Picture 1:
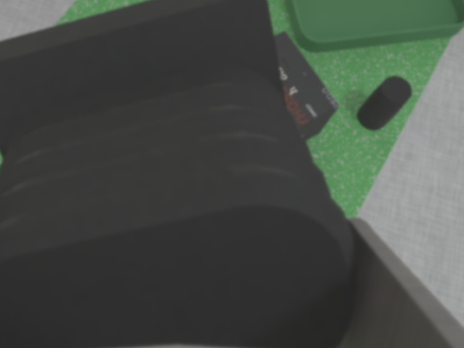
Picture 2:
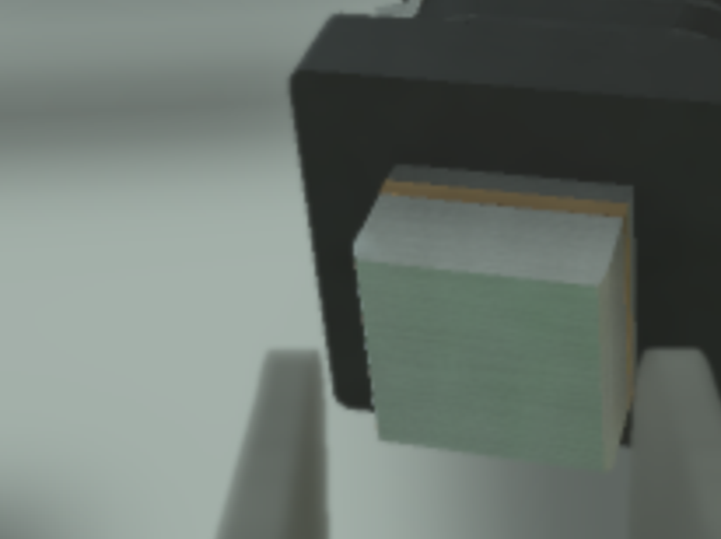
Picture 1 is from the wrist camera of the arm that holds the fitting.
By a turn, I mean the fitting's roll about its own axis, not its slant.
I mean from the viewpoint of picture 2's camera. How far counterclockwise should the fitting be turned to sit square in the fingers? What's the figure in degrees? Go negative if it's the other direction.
16
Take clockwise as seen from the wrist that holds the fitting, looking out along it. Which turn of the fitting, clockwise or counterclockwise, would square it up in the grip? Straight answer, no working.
clockwise
